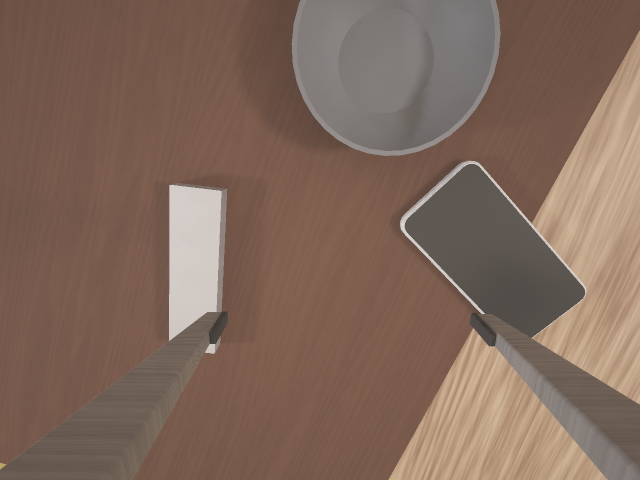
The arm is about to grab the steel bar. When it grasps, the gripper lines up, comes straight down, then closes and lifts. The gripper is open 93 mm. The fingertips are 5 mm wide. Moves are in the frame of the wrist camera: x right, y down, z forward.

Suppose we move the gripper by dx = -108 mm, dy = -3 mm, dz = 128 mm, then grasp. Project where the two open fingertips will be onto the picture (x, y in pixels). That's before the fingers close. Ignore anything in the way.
(134, 273) and (254, 274)

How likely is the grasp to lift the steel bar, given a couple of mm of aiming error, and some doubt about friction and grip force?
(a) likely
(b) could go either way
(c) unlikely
b

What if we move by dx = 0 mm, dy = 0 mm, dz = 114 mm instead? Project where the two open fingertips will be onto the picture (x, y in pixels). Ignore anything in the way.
(271, 280) and (399, 281)

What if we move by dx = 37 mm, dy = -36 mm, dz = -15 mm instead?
(325, 219) and (599, 220)

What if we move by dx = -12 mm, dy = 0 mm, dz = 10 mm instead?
(207, 310) and (430, 312)

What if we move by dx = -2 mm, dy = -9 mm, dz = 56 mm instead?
(251, 276) and (420, 277)

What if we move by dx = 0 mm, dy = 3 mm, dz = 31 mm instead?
(245, 307) and (440, 308)

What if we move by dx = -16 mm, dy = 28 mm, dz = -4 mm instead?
(181, 393) and (430, 396)

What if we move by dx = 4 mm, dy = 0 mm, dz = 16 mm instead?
(246, 308) and (461, 309)

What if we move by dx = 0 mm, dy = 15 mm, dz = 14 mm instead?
(237, 344) and (455, 346)
